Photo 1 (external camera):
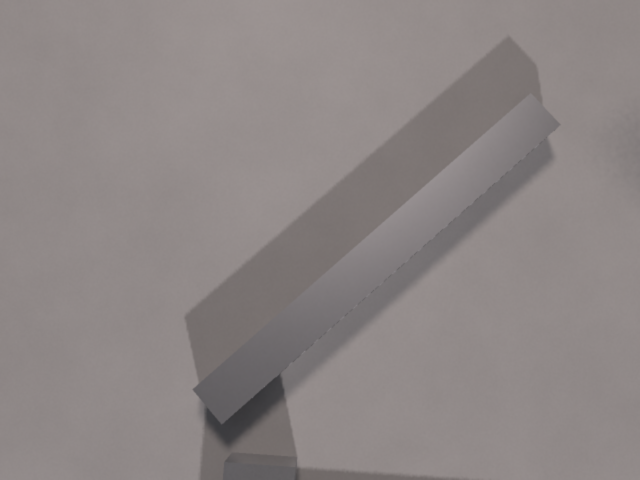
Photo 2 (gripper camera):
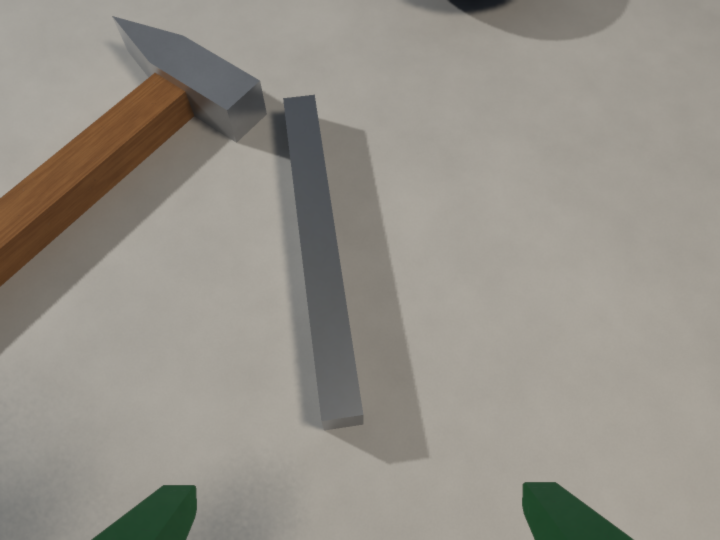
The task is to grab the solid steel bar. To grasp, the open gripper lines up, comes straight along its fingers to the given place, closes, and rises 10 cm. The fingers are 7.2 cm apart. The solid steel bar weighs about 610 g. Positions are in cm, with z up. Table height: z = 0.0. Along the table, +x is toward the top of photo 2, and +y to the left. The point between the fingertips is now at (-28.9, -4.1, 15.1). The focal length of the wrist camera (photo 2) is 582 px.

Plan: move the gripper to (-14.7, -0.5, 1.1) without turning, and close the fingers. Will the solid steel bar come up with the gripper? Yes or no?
Yes
